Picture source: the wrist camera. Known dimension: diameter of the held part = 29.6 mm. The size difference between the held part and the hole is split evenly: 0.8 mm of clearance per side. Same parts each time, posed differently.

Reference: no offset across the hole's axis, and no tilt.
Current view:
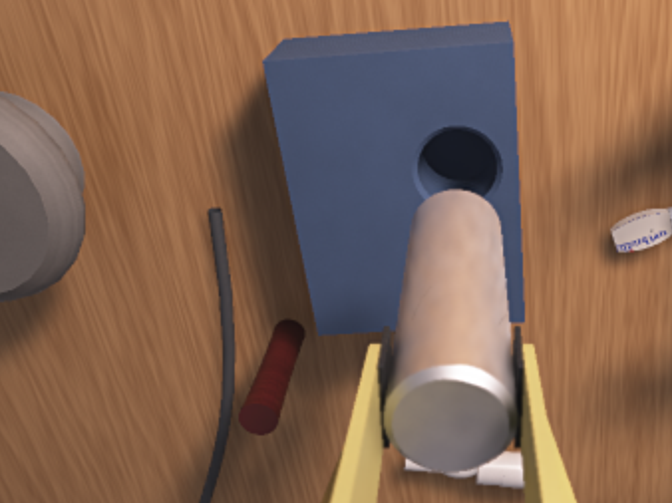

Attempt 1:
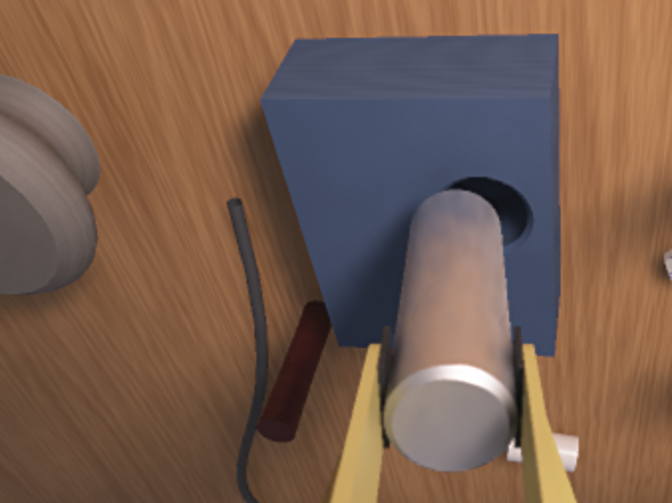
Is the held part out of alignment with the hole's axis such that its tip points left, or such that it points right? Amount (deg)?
Left, 5.2°

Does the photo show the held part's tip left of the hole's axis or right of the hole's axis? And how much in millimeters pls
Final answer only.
Left, 7.8 mm

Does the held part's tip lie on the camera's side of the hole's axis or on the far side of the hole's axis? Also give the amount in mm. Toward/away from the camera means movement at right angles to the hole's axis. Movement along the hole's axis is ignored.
Camera's side, 3.4 mm
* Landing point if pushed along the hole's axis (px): (461, 206)

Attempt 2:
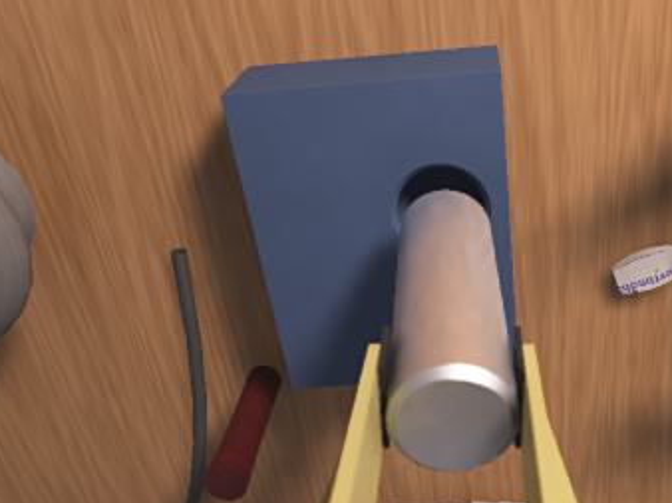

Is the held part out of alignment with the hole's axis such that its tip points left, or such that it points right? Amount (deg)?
Left, 2.3°

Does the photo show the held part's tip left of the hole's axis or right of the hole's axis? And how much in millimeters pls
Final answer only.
Right, 1.8 mm

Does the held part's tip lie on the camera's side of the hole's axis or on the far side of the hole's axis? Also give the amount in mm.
Camera's side, 1.4 mm
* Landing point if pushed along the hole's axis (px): (446, 208)

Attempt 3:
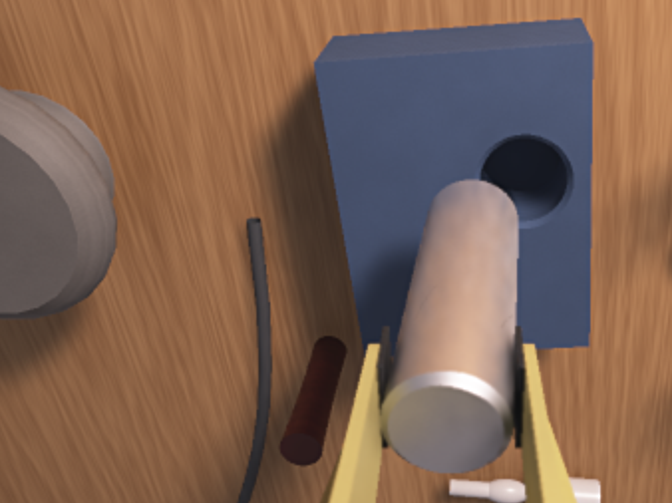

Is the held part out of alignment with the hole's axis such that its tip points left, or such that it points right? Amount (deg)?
Right, 2.7°

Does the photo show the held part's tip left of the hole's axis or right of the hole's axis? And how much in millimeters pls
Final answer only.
Left, 17.7 mm

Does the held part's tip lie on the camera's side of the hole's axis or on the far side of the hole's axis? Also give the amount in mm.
Far side, 0.8 mm
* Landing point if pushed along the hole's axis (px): (473, 187)

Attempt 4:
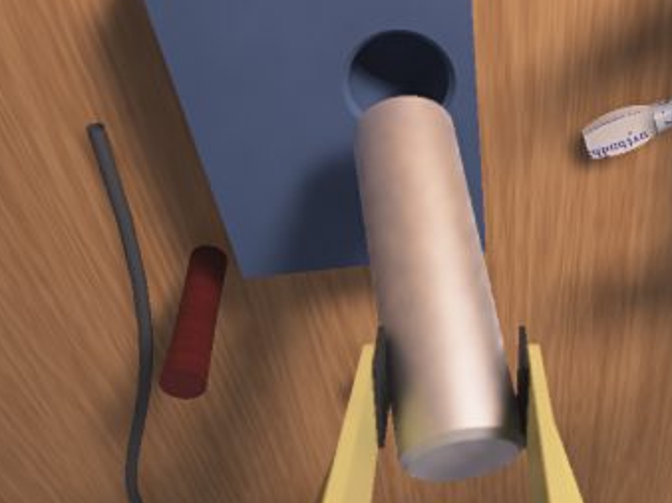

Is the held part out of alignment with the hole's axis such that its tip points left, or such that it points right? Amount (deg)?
Left, 5.2°

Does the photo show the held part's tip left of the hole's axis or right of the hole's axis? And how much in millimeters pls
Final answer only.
Right, 0.1 mm

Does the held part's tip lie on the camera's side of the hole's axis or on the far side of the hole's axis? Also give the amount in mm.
Far side, 2.6 mm
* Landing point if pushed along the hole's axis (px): (399, 92)

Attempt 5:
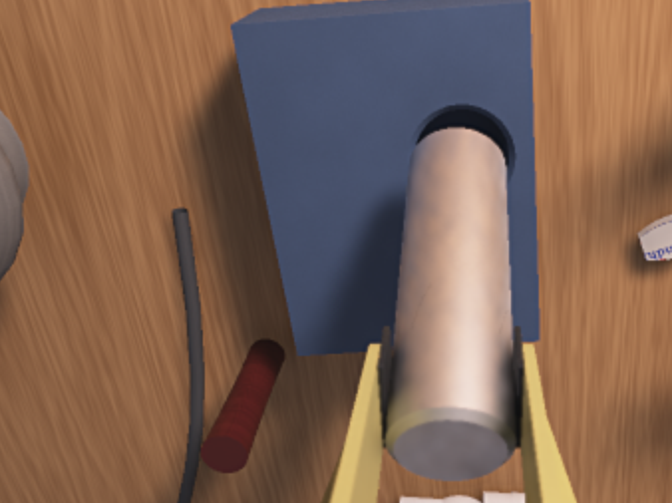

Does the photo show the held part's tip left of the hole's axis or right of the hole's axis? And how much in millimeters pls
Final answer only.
Left, 1.4 mm

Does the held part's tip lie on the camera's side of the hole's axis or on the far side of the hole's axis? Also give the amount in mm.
Camera's side, 3.0 mm
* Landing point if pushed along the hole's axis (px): (457, 149)

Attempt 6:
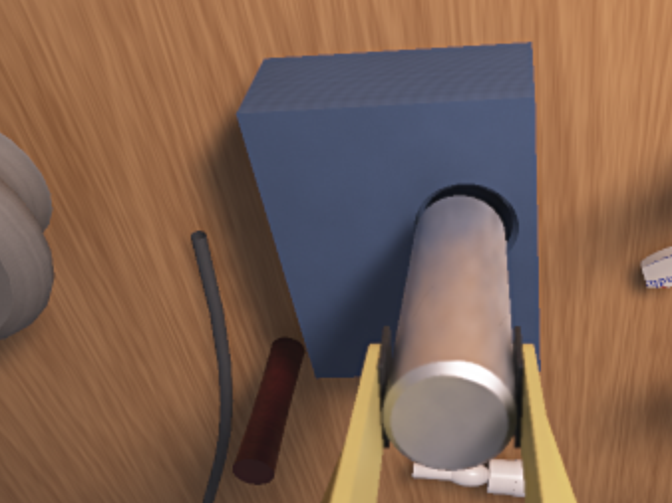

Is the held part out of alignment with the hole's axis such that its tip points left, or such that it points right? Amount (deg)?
Left, 0.3°

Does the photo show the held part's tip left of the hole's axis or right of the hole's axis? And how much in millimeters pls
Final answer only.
Left, 2.0 mm

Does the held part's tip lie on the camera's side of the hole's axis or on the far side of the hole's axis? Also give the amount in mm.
Camera's side, 1.4 mm
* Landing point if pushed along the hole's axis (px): (460, 224)

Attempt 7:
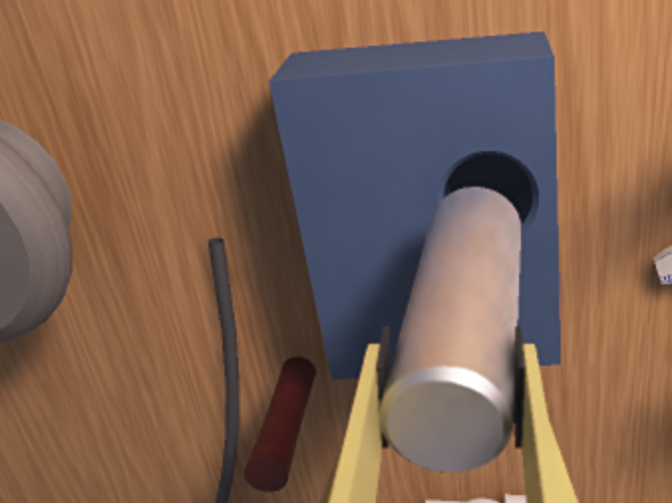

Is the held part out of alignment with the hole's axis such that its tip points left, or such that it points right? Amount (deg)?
Right, 4.4°

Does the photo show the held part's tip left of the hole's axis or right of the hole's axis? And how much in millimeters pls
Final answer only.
Left, 4.4 mm

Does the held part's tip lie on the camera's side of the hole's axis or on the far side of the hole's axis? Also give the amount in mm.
Far side, 1.9 mm
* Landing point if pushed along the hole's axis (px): (475, 206)
